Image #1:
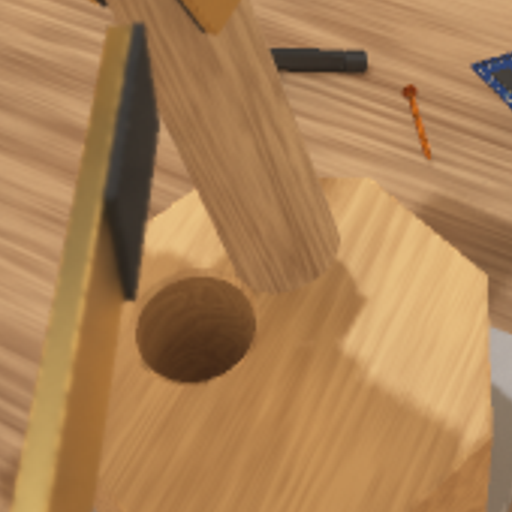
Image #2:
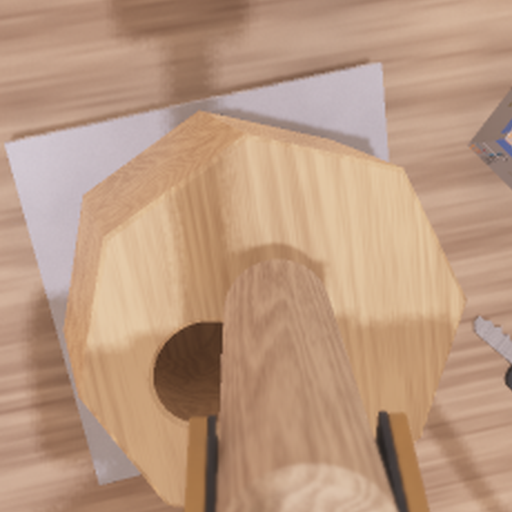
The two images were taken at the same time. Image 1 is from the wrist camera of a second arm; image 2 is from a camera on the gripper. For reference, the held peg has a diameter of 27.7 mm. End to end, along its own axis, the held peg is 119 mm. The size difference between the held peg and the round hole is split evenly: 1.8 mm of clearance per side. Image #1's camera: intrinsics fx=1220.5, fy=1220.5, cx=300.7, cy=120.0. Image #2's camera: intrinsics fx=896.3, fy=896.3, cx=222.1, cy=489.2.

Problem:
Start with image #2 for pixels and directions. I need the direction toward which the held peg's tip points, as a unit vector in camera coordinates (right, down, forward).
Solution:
[0.01, -0.48, 0.88]
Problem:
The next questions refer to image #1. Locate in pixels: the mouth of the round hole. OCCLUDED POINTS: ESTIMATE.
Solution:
(194, 324)
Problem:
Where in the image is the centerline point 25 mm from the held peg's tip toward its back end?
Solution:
(259, 187)
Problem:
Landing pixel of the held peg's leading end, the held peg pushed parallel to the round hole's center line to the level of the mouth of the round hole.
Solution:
(294, 288)
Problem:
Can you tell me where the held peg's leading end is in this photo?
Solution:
(288, 254)
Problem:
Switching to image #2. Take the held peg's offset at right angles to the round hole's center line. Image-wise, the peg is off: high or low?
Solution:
High
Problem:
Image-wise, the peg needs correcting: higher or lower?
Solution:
Lower
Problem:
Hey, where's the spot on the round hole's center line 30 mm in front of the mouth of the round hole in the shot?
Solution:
(232, 417)
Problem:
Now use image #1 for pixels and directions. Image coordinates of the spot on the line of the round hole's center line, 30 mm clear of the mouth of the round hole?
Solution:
(175, 261)
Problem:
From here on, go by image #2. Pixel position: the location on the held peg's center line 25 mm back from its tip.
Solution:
(280, 341)
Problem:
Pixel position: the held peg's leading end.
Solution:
(276, 310)
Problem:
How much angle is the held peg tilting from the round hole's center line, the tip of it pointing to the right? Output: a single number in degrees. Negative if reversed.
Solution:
+13.6
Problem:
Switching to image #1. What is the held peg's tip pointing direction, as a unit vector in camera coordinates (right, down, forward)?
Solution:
[0.27, 0.71, 0.64]
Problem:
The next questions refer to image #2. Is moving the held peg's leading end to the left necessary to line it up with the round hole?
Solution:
Yes
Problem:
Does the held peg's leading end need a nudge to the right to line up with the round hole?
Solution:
No
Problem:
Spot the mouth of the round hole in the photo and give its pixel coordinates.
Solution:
(208, 376)
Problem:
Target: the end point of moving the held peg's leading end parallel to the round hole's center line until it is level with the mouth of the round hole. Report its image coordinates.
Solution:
(260, 293)
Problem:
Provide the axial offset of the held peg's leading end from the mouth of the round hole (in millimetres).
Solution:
16 mm
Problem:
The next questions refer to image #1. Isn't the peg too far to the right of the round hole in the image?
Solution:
Yes
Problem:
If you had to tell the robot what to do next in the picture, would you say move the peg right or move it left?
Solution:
I'd say move it left.
